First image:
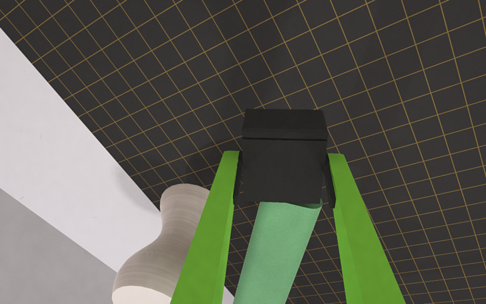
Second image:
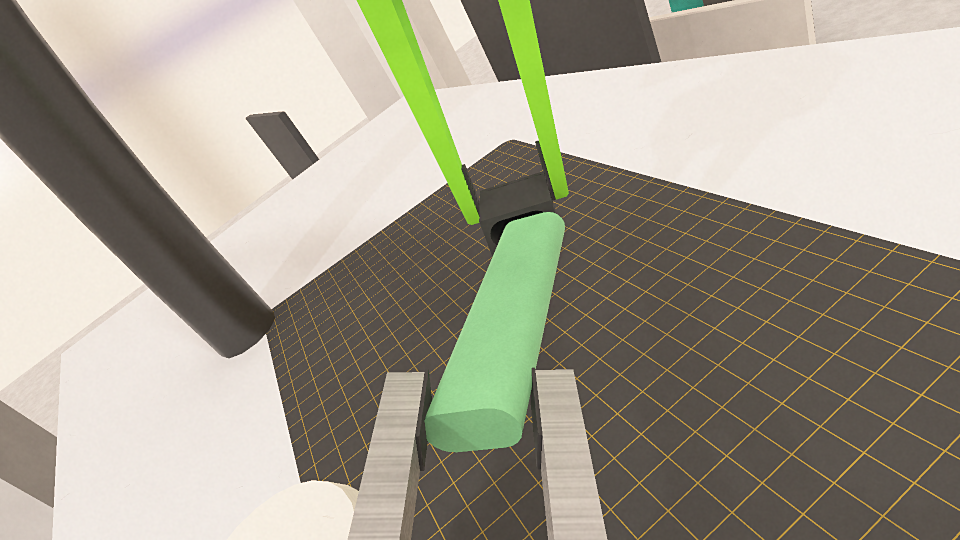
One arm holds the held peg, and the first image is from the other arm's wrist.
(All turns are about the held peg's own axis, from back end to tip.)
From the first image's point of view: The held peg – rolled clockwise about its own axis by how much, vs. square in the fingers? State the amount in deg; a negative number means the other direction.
20
